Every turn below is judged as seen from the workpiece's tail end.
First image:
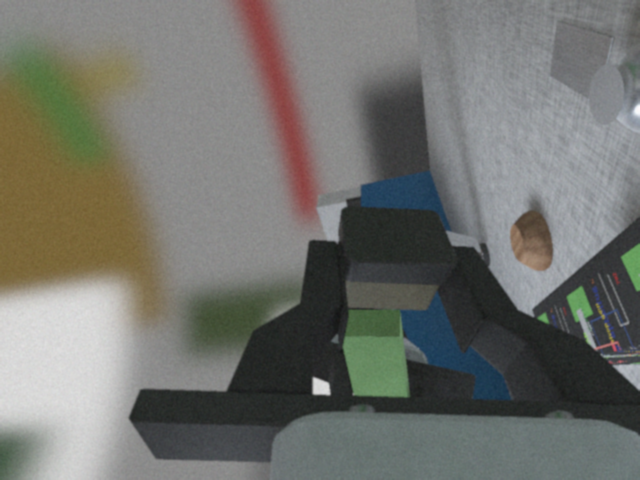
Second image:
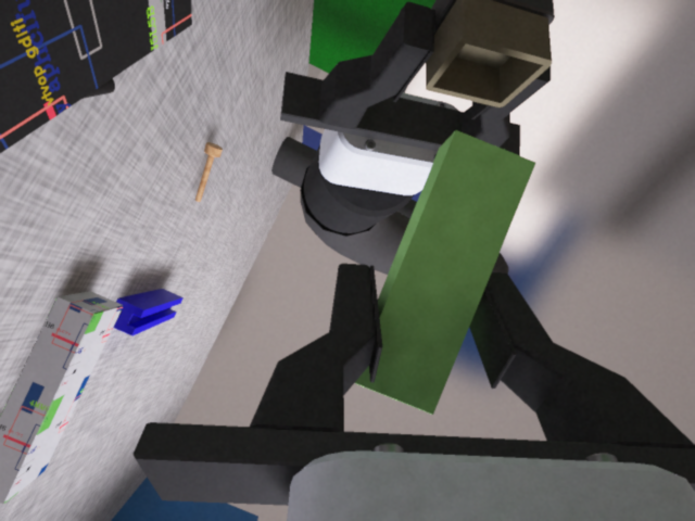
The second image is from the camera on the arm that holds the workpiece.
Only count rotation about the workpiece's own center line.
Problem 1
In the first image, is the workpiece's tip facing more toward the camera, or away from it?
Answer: Toward
